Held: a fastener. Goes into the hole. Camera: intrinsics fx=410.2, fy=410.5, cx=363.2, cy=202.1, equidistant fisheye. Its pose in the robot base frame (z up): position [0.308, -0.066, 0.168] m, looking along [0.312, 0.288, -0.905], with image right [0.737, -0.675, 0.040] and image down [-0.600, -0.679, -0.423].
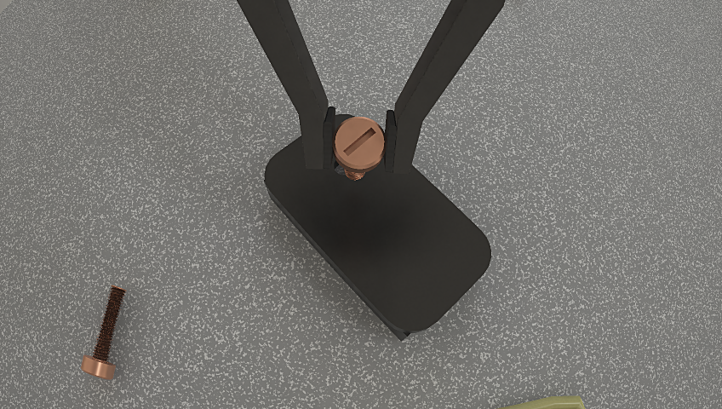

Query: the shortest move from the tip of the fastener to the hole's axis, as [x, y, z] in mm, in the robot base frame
[2.7, 8.9, 0.0]
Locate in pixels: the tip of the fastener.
(354, 170)
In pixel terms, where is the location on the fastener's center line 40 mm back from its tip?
(359, 141)
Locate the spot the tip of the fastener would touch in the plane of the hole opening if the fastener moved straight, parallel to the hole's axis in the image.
(354, 184)
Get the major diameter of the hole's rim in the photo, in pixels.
21 px
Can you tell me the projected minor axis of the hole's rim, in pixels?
18 px
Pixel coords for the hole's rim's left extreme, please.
(333, 165)
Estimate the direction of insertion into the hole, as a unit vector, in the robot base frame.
[0.00, 0.00, -1.00]
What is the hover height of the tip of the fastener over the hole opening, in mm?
11.4 mm
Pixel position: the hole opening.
(344, 165)
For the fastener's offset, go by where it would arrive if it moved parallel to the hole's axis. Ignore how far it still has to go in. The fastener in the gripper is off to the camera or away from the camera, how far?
To the camera, 8.4 mm.
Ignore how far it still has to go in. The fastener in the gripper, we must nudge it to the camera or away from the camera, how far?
Away from the camera, 8.4 mm.
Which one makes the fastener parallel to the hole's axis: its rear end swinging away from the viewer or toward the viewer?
away
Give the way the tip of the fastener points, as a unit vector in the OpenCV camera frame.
[-0.05, 0.12, 0.99]
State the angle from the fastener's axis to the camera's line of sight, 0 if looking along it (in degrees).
11°
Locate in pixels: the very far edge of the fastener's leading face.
(355, 160)
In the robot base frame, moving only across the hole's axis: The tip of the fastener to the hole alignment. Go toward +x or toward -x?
+x
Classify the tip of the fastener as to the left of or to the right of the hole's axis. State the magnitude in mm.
right, 4.1 mm
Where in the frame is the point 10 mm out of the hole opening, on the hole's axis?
(344, 152)
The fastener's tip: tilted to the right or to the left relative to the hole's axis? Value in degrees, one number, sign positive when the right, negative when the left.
-1
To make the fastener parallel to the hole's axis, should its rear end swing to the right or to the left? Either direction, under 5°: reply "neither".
neither
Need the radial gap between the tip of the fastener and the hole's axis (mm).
9.3 mm
